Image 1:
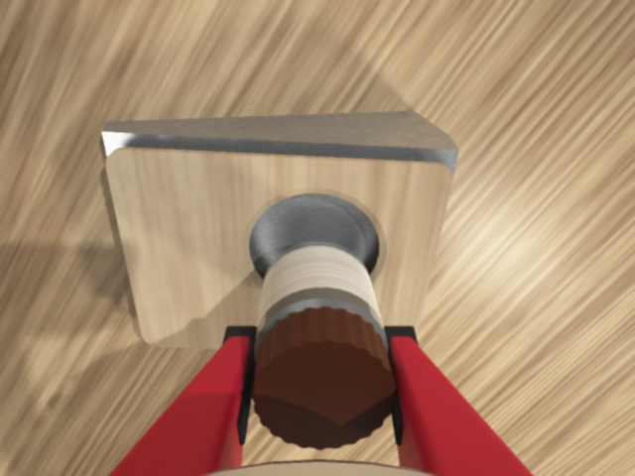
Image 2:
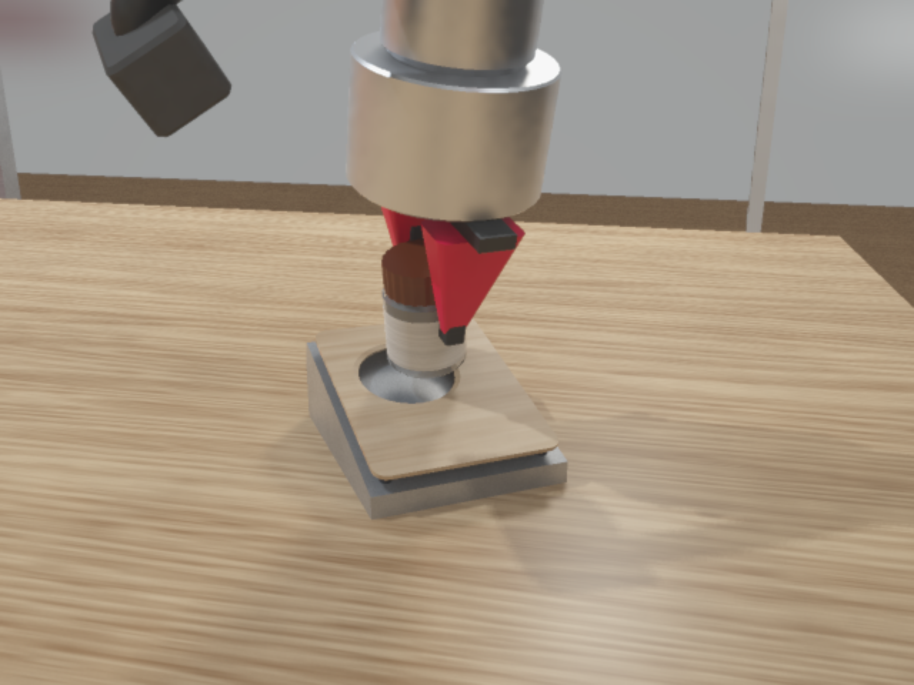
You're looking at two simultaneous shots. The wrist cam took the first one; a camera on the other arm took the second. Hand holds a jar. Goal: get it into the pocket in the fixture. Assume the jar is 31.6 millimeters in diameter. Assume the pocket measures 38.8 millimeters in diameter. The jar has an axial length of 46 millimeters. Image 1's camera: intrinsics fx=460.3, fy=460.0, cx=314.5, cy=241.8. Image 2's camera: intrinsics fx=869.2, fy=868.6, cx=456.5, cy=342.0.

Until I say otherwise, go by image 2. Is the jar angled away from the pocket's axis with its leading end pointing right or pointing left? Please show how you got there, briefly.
Leading end at [427, 358]
30 mm back along its center line: [423, 293]
If it were straight, that would be at [434, 293]
The difference has a component of 10.7 px left
At about 2.63 px/mm, that's 10.7 / 2.63 = 4.1 mm
Its tail end leans asin(4.1 / 30) = 8° that way, so its leading end points right
Answer: Right
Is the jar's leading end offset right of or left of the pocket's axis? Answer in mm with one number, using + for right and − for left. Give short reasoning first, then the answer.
Leading end at [427, 358], pocket at [407, 372]
Gap along the axis ≈ 4.7 mm
Pushed straight in, it lands at [426, 367]
Its miss has a component of 18.9 px right
Scale that way ≈ 2.5 px/mm
Offset = 18.9 / 2.5 = 7.6 mm
Answer: +7.6
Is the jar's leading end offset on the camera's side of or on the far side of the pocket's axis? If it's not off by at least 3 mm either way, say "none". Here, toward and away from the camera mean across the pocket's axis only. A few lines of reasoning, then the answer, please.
Image 2: leading end at [427, 358], pocket at [407, 372]
Image 1: leading end at [316, 286], pocket at [314, 253]
Let g be the gap along the axis, d the offset away from image 2's camera, and s the offset to the right in image 2
s ≈ 7.6 mm
In image 2 it looks 6.3 mm out along the axis: 0.82 g + 0.58 d - 0.01 s = 6.3
In image 1 it looks 0.9 mm across the axis (right is positive): 0.91 d - 0.41 s = 0.9
Solving: g = 4.7 mm, d = 4.4 mm
Answer: Far side
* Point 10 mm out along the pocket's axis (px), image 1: [313, 273]
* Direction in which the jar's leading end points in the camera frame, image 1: [-0.03, -0.43, 0.90]
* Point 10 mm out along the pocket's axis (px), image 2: [408, 351]
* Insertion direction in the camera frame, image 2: [-0.11, 0.83, 0.55]
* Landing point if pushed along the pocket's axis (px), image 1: [316, 276]
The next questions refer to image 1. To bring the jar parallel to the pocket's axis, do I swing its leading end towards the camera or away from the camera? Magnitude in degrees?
Towards, 8°
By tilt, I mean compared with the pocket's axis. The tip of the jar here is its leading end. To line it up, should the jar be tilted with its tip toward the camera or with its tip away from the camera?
Tilt it 8° with its tip toward the camera.
